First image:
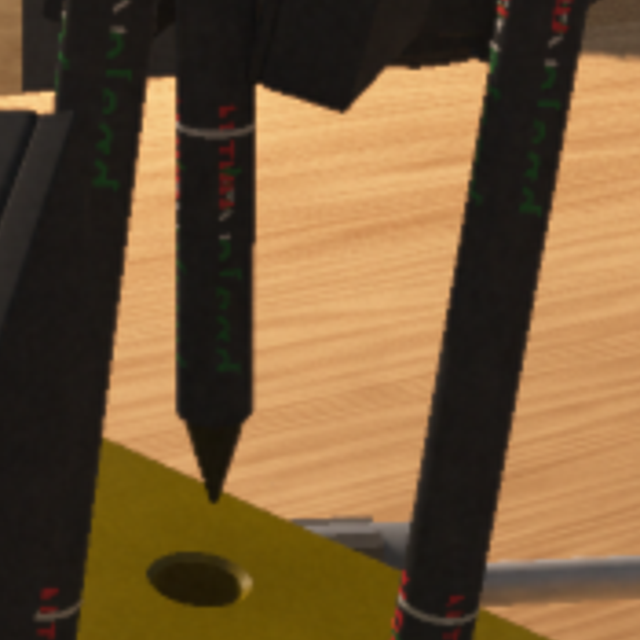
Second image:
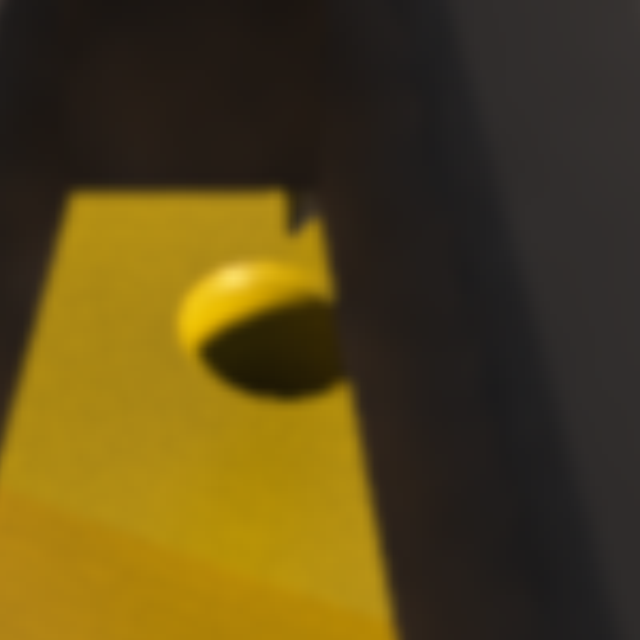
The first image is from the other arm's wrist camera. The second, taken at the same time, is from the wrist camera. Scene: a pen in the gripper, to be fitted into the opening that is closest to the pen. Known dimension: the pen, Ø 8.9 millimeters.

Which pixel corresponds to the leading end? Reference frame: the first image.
[214, 502]
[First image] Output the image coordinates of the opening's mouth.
[199, 578]
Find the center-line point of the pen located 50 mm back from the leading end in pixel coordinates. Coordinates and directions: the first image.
[216, 84]
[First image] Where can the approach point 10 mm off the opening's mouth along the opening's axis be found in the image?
[210, 501]
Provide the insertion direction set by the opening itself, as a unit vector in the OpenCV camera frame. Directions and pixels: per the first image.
[-0.15, 0.95, 0.28]
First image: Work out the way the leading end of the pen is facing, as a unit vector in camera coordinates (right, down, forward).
[-0.02, 0.96, 0.26]
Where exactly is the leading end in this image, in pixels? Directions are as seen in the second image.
[292, 231]
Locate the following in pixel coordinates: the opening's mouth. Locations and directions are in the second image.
[277, 331]
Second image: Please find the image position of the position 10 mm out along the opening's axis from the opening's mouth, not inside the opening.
[298, 221]
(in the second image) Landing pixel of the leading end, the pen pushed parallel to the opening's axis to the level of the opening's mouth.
[271, 336]
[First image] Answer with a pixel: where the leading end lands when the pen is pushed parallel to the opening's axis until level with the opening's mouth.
[203, 577]
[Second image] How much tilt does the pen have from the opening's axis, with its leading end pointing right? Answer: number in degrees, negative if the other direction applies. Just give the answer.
-7
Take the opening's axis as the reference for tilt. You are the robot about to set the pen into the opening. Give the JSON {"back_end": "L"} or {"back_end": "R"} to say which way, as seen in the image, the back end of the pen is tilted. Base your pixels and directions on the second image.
{"back_end": "R"}
